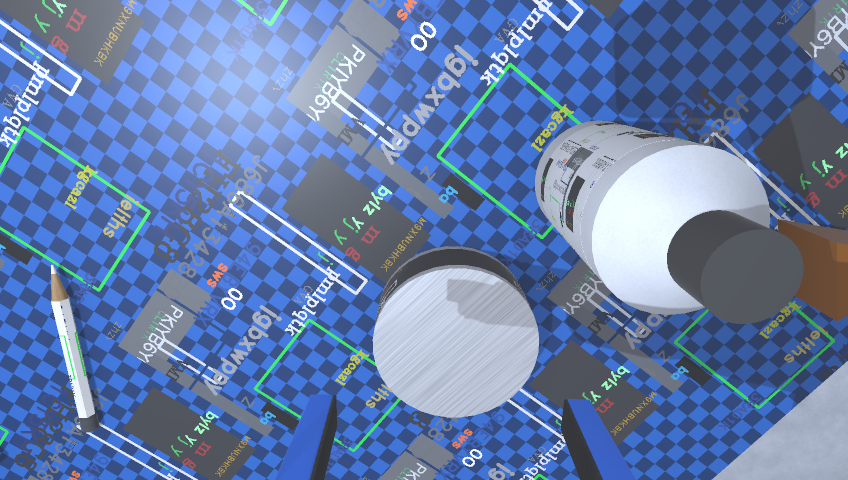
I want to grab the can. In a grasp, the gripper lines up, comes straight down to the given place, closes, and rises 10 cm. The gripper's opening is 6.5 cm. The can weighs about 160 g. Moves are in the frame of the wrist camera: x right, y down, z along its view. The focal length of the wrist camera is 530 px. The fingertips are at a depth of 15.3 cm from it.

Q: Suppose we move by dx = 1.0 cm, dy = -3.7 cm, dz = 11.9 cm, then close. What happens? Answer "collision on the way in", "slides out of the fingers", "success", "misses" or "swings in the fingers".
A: slides out of the fingers
